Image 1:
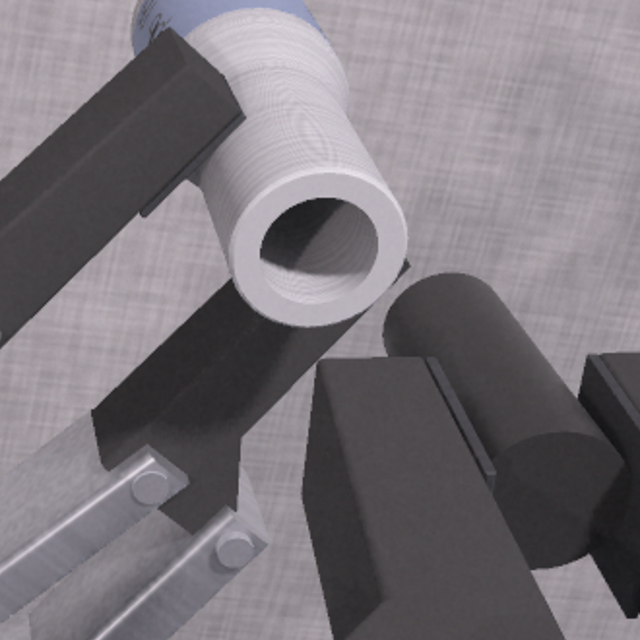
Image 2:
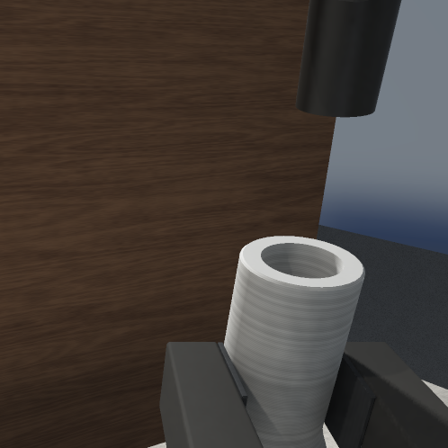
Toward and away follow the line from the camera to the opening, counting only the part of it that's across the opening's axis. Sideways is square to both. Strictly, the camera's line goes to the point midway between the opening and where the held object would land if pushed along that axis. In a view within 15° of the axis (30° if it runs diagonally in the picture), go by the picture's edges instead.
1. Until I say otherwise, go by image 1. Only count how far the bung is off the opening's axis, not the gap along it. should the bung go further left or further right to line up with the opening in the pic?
further left
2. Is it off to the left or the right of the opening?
right
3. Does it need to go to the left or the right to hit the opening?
left
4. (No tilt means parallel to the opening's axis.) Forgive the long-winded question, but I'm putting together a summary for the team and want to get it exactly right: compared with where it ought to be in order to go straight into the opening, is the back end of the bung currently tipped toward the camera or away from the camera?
Toward
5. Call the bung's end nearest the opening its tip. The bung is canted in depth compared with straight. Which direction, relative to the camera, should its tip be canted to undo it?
Toward the camera
